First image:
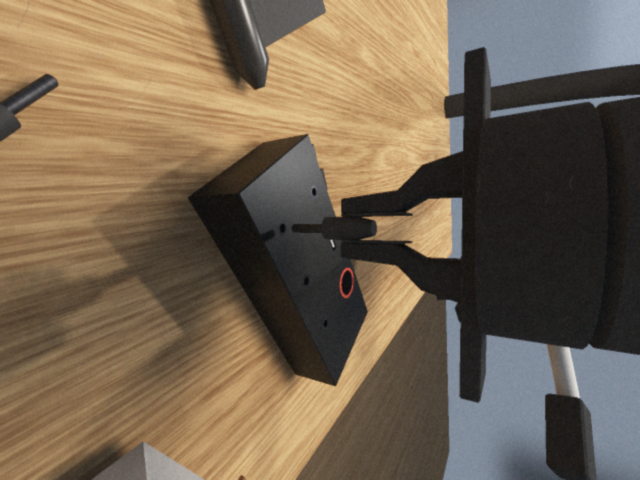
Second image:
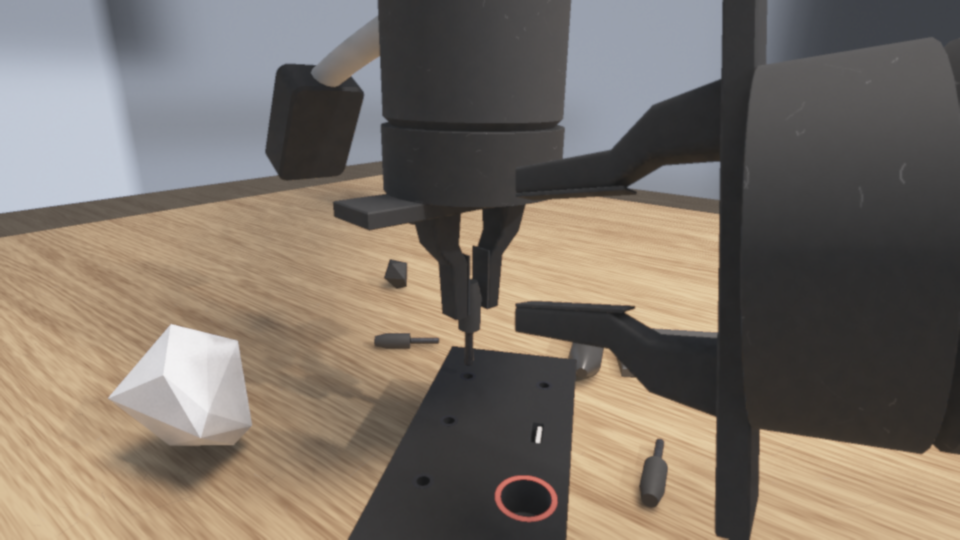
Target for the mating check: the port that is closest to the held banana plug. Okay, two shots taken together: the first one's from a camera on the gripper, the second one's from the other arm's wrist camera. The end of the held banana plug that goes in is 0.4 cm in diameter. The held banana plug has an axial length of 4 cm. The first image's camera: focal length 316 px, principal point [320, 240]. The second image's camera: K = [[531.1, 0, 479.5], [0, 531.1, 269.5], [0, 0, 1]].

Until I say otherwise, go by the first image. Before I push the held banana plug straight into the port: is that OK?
Yes. It's lined up and straight, so push it straight in.
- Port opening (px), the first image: [282, 228]
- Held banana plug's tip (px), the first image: [293, 228]
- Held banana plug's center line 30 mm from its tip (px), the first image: [352, 228]
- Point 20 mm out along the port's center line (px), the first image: [318, 228]
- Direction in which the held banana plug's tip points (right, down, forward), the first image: [-0.85, -0.02, 0.52]
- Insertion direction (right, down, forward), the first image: [-0.85, -0.02, 0.52]
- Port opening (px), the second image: [468, 376]
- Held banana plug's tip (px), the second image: [468, 364]
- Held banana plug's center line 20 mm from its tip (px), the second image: [469, 323]
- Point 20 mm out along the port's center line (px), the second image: [468, 336]
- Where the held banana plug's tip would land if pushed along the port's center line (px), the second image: [468, 376]
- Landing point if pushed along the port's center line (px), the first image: [282, 228]
